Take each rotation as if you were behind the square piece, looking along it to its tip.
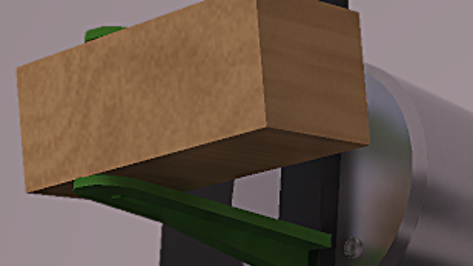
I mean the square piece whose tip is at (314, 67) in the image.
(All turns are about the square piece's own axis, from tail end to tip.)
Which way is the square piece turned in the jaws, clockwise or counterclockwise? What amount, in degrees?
Clockwise, 8°
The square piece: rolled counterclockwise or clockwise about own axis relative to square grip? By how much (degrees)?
Clockwise, 8°
